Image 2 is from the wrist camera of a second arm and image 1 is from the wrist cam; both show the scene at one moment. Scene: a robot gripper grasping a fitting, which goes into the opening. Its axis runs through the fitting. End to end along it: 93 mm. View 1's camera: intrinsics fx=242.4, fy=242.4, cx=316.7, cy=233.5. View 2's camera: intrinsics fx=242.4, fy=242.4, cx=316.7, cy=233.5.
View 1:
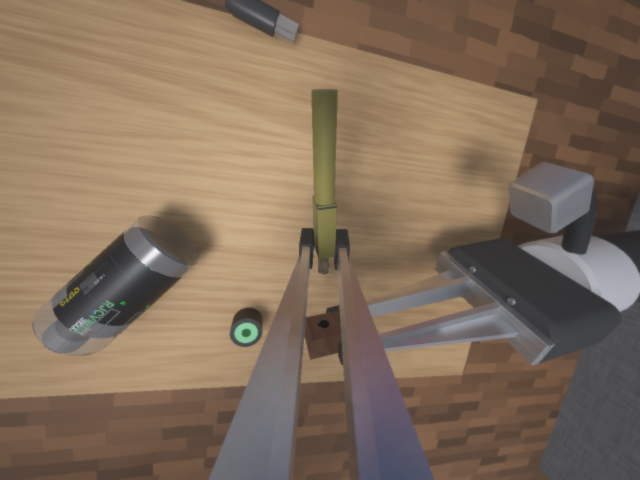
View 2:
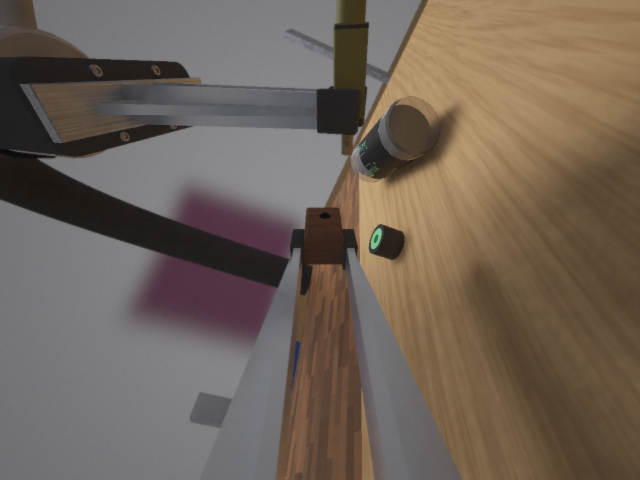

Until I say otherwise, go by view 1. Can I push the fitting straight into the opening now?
No. Tilt the fitting's tail end 2° away from the viewer, pivoting on its tip. Shift the fitting 1.8 mm to the right and 10.0 mm toward the viewer. Then push it straight in.
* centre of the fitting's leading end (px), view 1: (324, 271)
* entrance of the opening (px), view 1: (324, 323)
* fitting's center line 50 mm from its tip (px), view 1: (324, 194)
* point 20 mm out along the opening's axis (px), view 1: (325, 301)
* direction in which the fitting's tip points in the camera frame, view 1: [0.01, 0.82, 0.57]
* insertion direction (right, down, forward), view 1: [-0.02, 0.84, 0.54]
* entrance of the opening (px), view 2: (325, 215)
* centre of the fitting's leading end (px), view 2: (346, 154)
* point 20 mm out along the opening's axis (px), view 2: (325, 182)
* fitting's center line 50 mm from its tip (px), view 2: (350, 15)
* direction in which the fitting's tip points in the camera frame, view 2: [0.03, 0.85, 0.52]
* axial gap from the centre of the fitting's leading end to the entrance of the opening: 34.7 mm
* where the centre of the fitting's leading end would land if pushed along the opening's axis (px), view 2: (343, 217)
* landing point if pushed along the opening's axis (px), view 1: (322, 310)
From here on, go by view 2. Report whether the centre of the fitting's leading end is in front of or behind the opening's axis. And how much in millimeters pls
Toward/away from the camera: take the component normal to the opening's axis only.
in front, 0.8 mm
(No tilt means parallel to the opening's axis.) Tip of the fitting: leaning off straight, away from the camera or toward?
Toward
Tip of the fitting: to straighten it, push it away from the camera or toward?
Away
